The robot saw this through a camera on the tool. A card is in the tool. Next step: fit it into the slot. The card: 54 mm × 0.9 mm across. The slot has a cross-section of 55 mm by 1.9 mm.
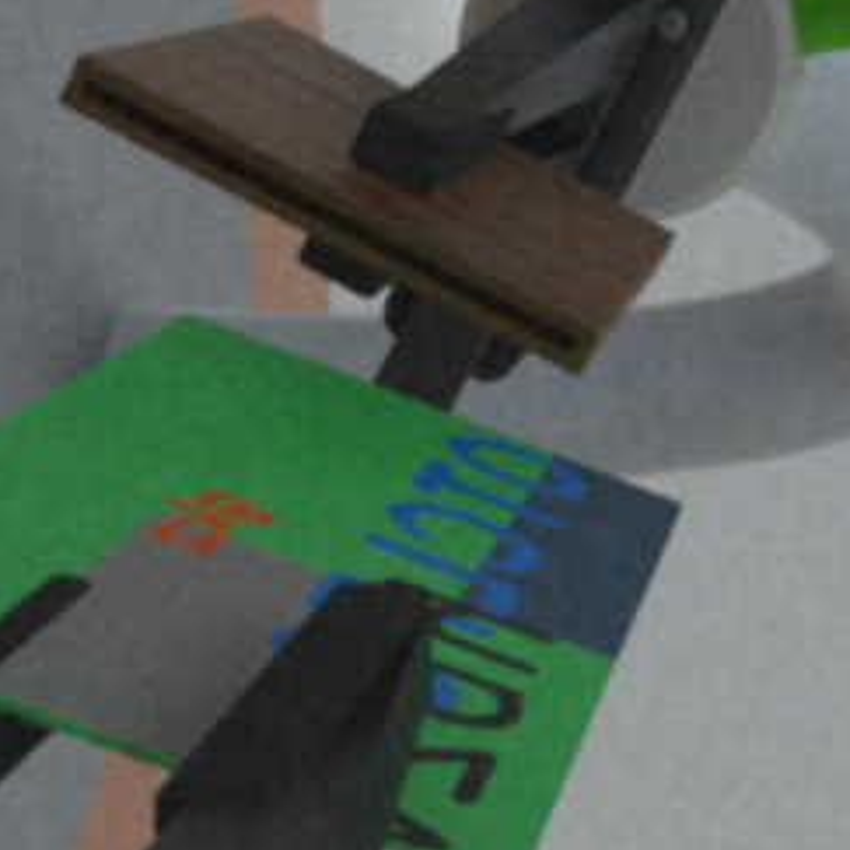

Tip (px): (437, 412)
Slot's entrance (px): (332, 218)
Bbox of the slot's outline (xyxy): [85, 81, 573, 352]
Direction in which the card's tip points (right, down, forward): [0.01, -0.22, 0.98]
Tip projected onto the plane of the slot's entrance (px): (439, 410)
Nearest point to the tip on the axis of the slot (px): (329, 220)

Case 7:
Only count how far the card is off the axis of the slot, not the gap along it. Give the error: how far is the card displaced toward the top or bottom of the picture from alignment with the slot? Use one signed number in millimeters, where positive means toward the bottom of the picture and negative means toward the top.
+20.1 mm

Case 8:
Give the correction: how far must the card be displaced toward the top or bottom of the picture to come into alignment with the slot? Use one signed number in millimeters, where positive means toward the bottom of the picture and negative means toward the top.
-20.1 mm

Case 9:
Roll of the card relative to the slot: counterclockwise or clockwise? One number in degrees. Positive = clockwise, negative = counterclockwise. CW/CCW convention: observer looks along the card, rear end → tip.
-7

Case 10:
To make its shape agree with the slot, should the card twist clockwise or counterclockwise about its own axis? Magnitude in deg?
7° clockwise

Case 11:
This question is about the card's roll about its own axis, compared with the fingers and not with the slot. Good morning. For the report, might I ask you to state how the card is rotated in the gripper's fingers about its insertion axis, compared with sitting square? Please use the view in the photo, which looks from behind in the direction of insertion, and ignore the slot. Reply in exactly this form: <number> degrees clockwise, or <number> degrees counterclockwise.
20 degrees clockwise

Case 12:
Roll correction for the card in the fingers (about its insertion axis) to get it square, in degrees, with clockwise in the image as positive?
-20°
